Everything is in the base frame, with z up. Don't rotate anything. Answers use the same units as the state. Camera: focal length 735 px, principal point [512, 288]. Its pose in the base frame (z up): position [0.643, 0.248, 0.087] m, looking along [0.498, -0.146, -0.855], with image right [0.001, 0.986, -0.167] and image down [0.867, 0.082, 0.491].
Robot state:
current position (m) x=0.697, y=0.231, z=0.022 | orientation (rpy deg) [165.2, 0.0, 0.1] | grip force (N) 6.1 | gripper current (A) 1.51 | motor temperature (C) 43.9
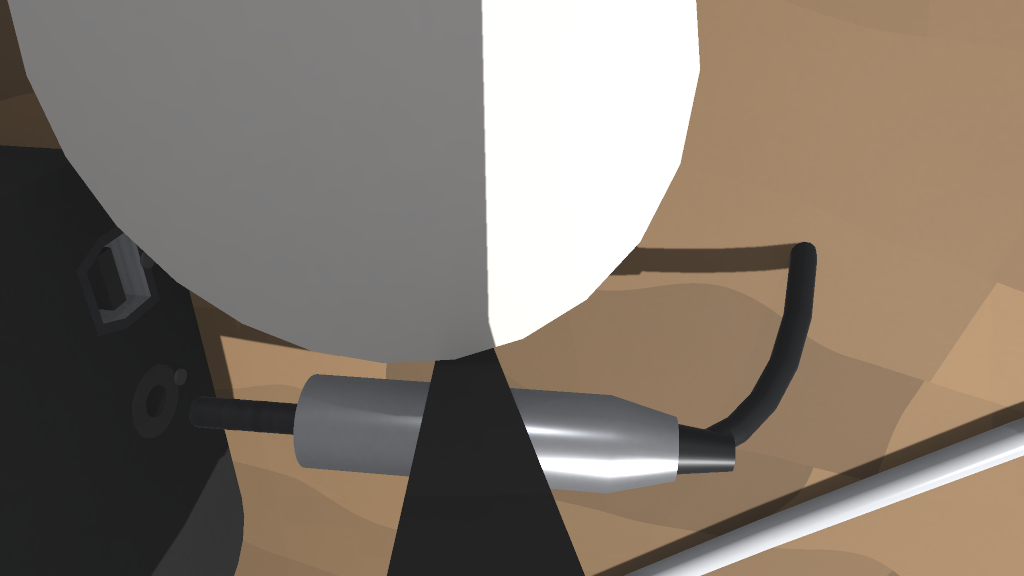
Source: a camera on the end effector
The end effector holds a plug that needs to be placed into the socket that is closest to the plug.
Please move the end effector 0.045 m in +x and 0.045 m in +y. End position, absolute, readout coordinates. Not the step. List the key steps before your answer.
Now at x=0.697, y=0.231, z=0.022
Move by x=0.045, y=0.045, z=0.000
x: 0.697 + 0.045 = 0.742
y: 0.231 + 0.045 = 0.276
z: 0.022 + 0.000 = 0.022
So: x=0.742, y=0.276, z=0.022

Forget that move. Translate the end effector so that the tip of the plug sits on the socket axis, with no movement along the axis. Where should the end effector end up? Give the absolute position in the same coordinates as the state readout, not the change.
x=0.696, y=0.231, z=0.022
